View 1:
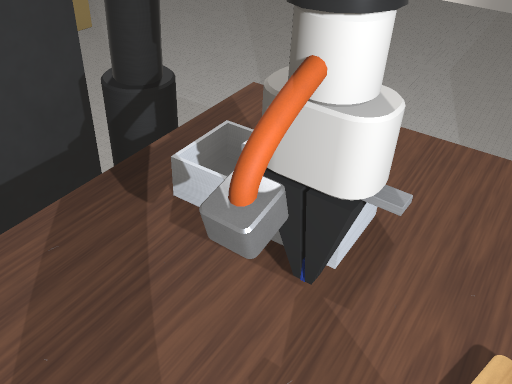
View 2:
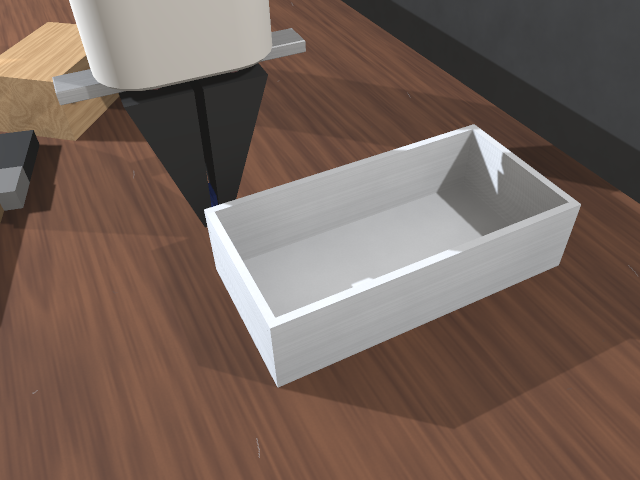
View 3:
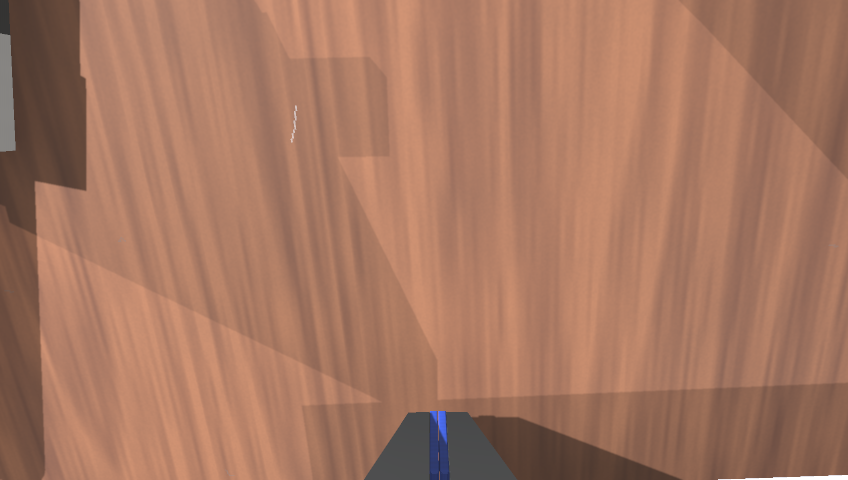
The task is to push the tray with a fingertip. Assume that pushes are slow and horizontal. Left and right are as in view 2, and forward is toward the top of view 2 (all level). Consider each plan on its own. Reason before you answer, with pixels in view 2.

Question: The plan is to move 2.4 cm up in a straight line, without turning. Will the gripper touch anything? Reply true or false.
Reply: Path of the gripper's tip: (214, 218) to (208, 183)
Height above the table: 1.0 cm to 3.4 cm
Nothing is in the way.
Answer: false

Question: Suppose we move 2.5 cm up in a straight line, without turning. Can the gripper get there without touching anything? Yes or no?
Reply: Path of the gripper's tip: (214, 218) to (208, 183)
Height above the table: 1.0 cm to 3.5 cm
Nothing is in the way.
Answer: Yes

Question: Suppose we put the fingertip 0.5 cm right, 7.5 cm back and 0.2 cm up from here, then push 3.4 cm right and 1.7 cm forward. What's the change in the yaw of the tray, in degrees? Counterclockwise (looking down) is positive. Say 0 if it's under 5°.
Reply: Center of mass: (388, 246)
Path: (203, 321) to (278, 292)
The line of the push goes through the center of mass.
That leaves almost no lever to turn it.
Answer: 0

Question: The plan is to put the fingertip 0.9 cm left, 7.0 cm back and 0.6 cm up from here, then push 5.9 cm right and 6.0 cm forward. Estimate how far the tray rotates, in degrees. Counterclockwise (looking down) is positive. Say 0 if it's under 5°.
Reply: Center of mass: (388, 246)
Path: (175, 307) to (303, 221)
Looking along the push, its line passes 4.6 cm left of the center of mass.
Pushing on the left turns it clockwise.
Answer: -19

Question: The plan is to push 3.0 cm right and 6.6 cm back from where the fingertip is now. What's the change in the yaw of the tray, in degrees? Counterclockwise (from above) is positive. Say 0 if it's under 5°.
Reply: Center of mass: (388, 246)
Path: (214, 218) to (258, 308)
Looking along the push, its line passes 7.3 cm right of the center of mass.
Pushing on the right turns it counterclockwise.
Answer: 27

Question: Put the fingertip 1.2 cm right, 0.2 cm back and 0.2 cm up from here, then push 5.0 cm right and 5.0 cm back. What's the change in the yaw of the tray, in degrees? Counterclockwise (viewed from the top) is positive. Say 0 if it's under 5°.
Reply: Center of mass: (388, 246)
Path: (236, 218) to (326, 282)
Looking along the push, its line passes 3.8 cm right of the center of mass.
Pushing on the right turns it counterclockwise.
Answer: 27
